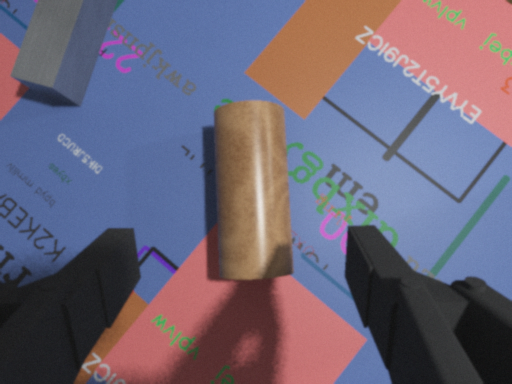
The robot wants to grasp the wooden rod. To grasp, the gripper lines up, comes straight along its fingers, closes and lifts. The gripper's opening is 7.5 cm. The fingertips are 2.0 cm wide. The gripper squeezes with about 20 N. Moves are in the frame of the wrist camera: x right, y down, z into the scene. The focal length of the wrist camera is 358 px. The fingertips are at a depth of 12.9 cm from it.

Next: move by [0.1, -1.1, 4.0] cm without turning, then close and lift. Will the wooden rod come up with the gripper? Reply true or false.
false

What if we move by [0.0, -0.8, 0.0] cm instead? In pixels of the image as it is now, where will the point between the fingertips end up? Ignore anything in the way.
[240, 231]

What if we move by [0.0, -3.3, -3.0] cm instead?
[236, 150]

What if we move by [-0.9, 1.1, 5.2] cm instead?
[228, 256]

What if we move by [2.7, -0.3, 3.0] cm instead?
[304, 233]

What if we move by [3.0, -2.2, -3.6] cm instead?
[350, 189]

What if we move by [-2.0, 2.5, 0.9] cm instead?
[190, 314]

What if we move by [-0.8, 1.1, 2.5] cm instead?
[224, 267]
